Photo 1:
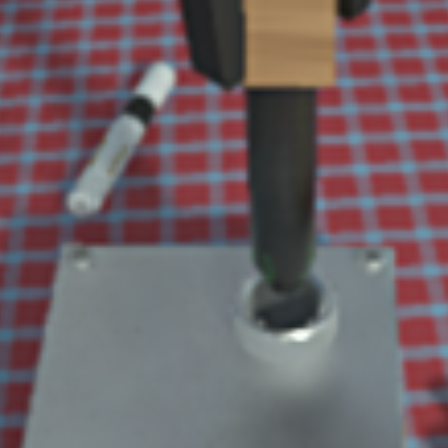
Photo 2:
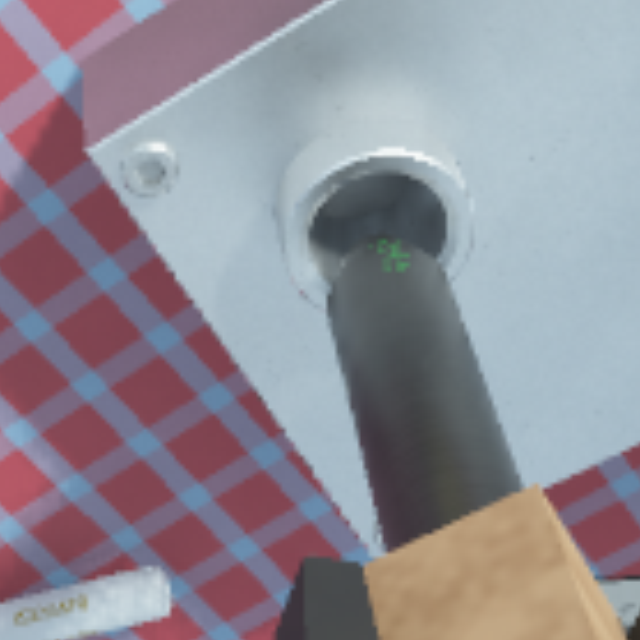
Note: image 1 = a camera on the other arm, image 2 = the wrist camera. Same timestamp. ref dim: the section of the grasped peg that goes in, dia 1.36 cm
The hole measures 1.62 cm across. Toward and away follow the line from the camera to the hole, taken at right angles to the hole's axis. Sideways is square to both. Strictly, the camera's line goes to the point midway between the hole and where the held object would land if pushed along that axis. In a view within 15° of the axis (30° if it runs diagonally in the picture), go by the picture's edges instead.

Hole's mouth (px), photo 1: (284, 297)
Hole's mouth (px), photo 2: (379, 240)
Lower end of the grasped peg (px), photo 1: (283, 281)
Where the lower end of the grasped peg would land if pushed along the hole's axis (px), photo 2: (371, 246)
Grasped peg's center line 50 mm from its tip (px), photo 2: (460, 540)
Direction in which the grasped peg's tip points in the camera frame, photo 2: [0.00, -0.66, 0.75]
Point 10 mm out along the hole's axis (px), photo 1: (284, 264)
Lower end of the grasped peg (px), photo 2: (376, 263)
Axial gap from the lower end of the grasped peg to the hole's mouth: 3.9 mm
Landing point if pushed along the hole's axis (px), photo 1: (284, 293)
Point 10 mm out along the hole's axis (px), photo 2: (392, 285)
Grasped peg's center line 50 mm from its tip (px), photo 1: (280, 90)

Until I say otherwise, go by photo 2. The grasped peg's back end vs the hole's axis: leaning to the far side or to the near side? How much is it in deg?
0°

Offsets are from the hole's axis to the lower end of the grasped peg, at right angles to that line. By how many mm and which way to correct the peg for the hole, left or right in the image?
1.0 mm right

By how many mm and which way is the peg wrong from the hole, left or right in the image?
1.0 mm left

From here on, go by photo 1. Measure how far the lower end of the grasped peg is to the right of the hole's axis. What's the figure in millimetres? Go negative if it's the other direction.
-0.1
